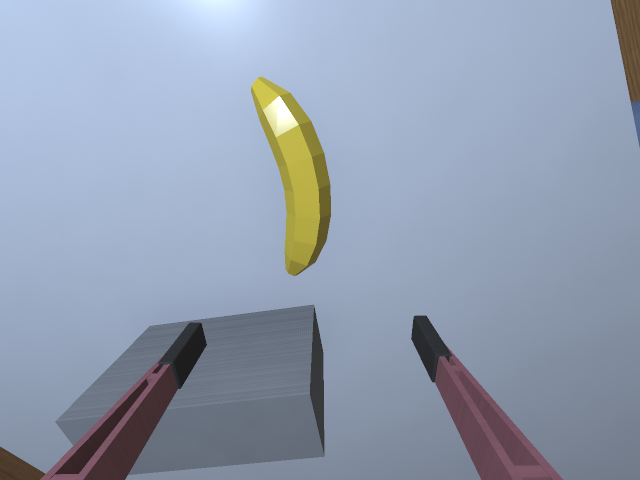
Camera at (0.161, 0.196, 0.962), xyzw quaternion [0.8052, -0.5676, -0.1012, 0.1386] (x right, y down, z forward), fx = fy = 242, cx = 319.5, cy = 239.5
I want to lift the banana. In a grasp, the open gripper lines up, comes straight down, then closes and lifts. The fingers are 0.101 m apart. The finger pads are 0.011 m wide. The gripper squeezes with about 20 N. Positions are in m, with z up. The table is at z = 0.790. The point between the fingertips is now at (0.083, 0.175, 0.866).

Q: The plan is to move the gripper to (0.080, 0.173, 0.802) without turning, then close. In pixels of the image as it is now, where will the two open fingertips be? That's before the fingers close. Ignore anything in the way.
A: (245, 277) and (381, 272)

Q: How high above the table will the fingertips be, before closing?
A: 0.012 m

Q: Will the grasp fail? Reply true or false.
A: true
